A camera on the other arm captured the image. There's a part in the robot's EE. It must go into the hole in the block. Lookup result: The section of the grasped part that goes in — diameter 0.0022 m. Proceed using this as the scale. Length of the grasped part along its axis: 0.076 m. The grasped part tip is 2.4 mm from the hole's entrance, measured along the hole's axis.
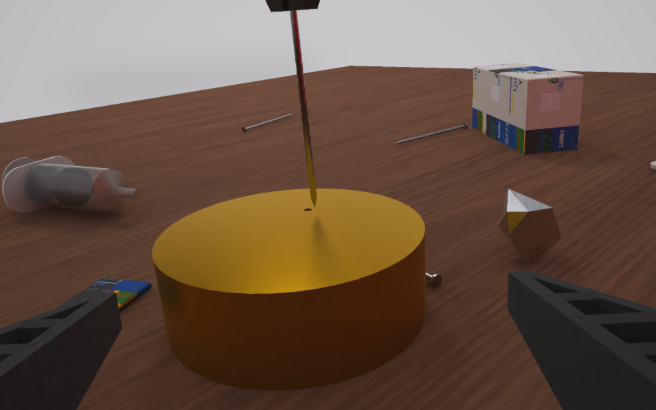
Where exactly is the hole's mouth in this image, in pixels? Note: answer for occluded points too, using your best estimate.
(307, 209)
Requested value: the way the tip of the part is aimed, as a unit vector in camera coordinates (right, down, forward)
[0.09, 0.93, 0.36]
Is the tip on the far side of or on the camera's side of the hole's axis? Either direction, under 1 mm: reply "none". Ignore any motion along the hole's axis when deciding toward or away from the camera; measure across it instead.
camera's side
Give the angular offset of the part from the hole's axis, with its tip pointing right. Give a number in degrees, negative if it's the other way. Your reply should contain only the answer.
2
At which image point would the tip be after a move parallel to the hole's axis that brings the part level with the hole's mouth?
(315, 213)
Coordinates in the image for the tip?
(314, 206)
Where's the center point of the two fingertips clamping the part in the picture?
(294, 10)
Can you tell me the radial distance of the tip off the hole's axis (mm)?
5
